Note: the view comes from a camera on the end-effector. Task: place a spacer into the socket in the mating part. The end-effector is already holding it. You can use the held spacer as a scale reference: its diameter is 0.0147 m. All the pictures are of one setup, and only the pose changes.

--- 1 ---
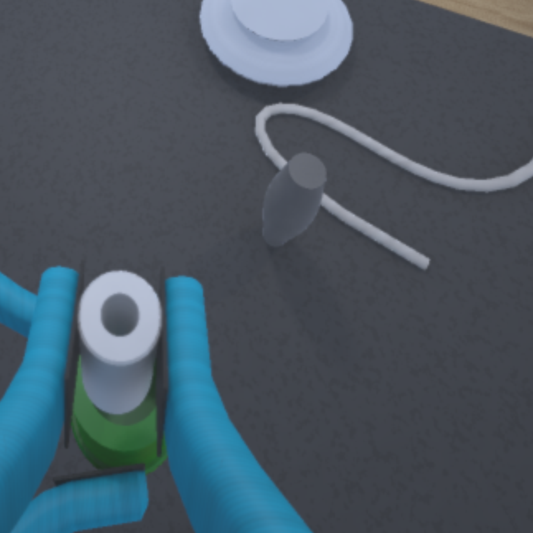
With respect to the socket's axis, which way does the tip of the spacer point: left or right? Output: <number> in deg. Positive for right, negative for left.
-2

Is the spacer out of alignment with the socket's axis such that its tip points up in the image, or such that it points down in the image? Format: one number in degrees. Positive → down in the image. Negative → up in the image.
0

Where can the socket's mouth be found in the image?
(124, 377)

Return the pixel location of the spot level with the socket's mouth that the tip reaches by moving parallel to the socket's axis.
(118, 404)

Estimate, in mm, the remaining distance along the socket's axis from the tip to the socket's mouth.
Hard to tell from nearly end-on: about 17 to 34 mm. A look from the side would help.

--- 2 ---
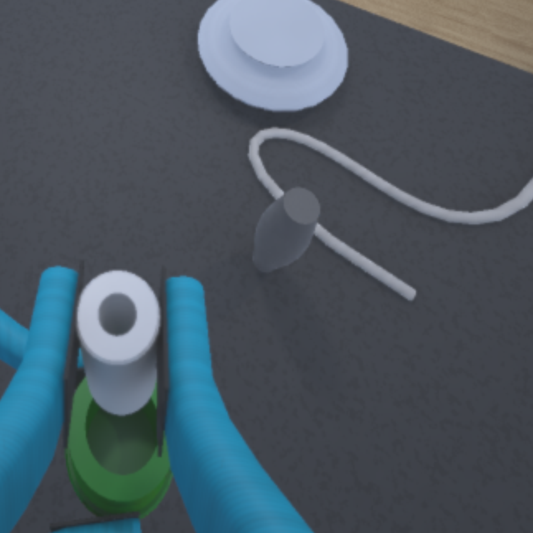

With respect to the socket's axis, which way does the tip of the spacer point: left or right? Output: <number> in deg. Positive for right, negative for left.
3

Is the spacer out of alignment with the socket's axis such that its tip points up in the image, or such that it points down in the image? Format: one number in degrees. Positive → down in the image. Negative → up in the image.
0

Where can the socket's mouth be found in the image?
(122, 424)

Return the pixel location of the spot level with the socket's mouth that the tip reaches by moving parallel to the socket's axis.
(118, 418)

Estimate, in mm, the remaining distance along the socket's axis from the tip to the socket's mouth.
Hard to tell from nearly end-on: about 28 to 47 mm. A look from the side would help.

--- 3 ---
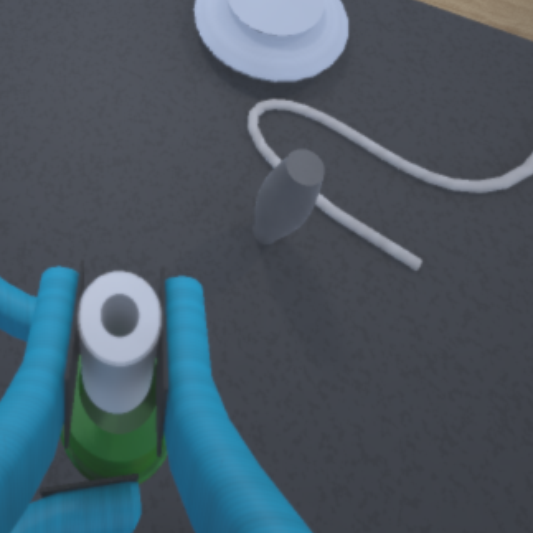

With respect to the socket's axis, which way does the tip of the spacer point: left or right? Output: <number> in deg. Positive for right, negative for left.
0

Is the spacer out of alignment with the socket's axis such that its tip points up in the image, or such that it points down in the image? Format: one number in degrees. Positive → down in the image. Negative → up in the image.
0

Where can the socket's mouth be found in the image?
(118, 381)

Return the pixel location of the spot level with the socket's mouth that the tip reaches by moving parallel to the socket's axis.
(115, 391)

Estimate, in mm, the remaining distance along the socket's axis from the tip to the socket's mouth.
Hard to tell from nearly end-on: about 8 to 24 mm. A look from the side would help.

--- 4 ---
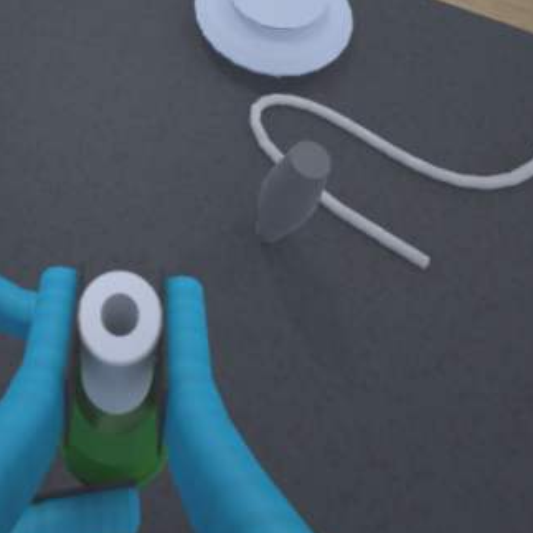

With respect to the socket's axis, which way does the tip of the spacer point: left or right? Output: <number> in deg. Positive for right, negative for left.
0

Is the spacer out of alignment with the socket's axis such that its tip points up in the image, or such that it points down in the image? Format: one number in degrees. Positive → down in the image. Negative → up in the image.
0

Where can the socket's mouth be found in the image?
(116, 379)

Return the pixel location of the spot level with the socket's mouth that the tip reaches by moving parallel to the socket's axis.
(116, 379)

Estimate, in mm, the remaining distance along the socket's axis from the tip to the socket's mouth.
Hard to tell from nearly end-on: about 0 to 13 mm. A look from the side would help.

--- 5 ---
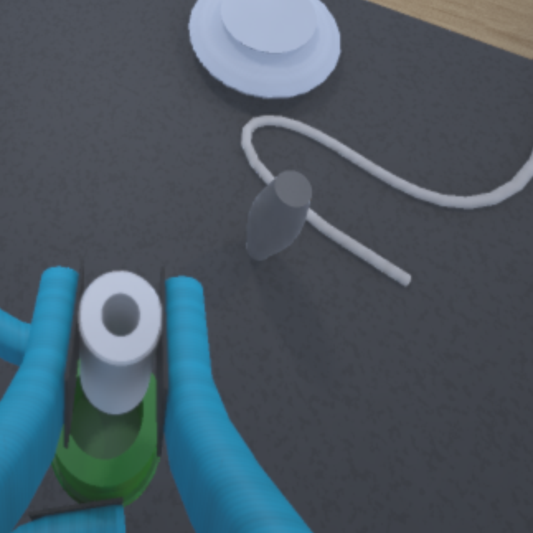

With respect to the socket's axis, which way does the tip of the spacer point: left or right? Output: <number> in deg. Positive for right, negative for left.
-1

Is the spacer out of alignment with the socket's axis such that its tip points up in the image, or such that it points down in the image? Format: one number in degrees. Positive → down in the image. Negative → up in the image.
0

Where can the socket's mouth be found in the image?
(104, 408)

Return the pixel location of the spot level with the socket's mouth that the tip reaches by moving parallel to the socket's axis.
(113, 407)

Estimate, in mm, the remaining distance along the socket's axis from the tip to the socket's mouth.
Hard to tell from nearly end-on: about 19 to 36 mm. A look from the side would help.

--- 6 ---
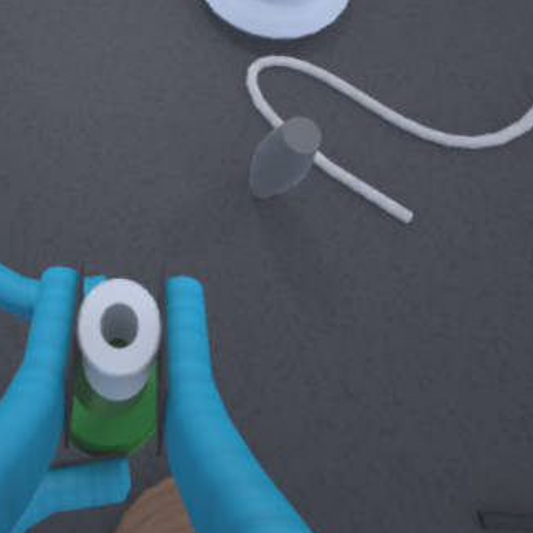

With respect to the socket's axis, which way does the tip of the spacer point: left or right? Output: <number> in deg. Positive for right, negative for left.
0

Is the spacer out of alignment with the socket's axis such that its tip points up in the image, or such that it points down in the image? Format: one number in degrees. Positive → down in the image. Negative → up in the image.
0

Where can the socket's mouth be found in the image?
(109, 367)

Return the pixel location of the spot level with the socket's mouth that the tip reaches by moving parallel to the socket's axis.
(116, 369)

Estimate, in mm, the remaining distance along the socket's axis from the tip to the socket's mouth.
Hard to tell from nearly end-on: about 7 to 24 mm. A look from the side would help.

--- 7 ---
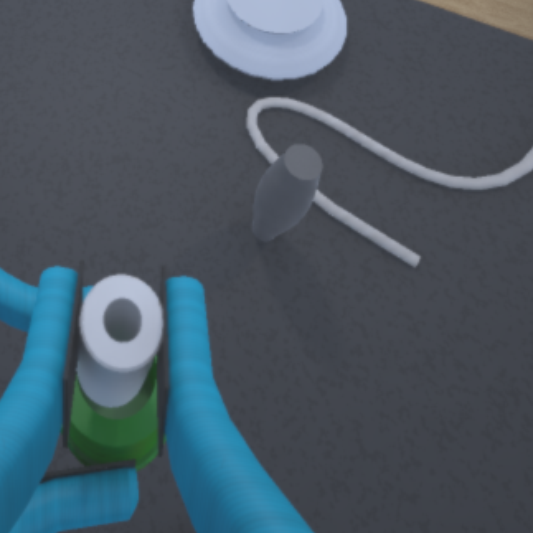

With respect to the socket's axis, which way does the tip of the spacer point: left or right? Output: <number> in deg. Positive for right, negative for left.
-3

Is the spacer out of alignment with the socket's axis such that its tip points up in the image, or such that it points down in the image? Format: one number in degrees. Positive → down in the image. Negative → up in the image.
-4

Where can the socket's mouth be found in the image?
(116, 368)

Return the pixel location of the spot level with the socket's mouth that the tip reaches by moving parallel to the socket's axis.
(110, 384)

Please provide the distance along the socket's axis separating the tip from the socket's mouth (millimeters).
14.6

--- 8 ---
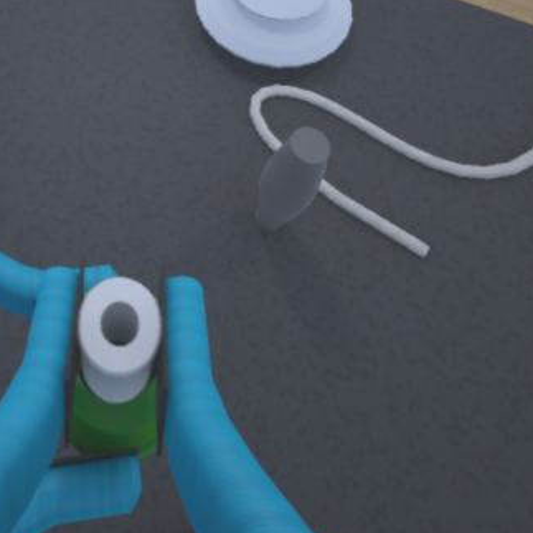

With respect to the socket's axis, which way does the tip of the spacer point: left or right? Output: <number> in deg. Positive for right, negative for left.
0

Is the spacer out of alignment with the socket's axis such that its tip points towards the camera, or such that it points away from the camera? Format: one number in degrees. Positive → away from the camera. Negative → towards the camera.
6

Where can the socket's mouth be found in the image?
(117, 350)

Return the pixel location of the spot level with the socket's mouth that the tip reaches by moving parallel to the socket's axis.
(116, 361)

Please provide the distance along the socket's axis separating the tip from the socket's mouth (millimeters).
1.9
